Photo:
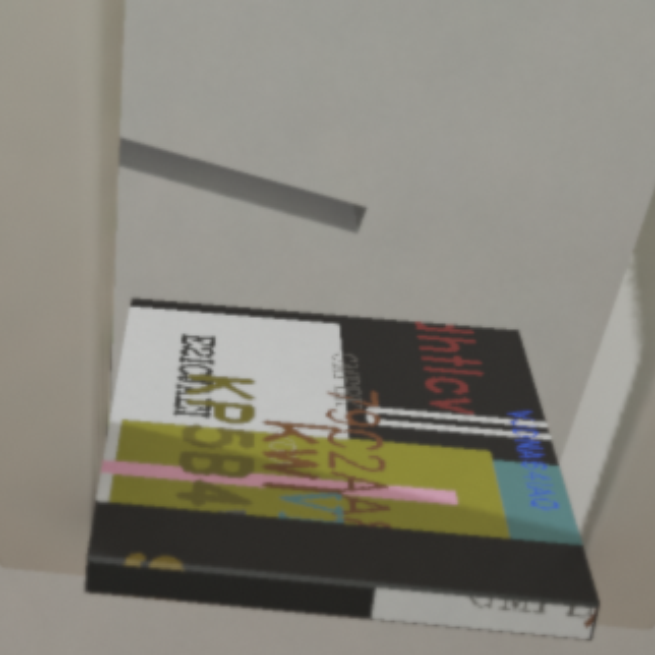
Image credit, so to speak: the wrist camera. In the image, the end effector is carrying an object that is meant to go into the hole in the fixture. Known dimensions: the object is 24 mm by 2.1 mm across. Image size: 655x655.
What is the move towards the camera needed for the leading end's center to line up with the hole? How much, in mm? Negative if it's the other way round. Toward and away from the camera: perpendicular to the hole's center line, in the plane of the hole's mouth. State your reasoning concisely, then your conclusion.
Leading end at (321, 327), hole at (219, 180)
Gap along the axis ≈ 36.8 mm
Pushed straight in, it lands at (309, 132)
Its miss has a component of 46.7 px closer to the camera
Scale that way ≈ 11.84 px/mm
Offset = 46.7 / 11.84 = 3.9 mm
So: -3.9
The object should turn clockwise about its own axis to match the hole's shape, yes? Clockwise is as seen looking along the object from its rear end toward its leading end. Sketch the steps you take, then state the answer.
Across its leading end, its midline runs from (130, 311) to (515, 344)
Matched to the hole, that would run from (137, 275) to (504, 380)
So it's rolled about 12° counterclockwise
So: yes
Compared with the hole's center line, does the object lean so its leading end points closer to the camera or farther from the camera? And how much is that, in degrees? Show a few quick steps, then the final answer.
If it were straight, the object would be seen about 25° from end-on
It's seen about 24° from end-on
Its rear end leans 25 - 24 = 1° closer to the camera, so its leading end points farther from the camera
So: farther, 1°
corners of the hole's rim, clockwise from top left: (80, 125), (367, 207), (357, 234), (72, 153)
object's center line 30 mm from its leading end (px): (337, 578)
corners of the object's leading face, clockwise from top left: (131, 296), (518, 328), (512, 359), (129, 327)
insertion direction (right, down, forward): [0.10, -0.50, 0.86]
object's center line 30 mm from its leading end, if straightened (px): (338, 592)
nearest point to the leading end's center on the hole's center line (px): (207, 384)
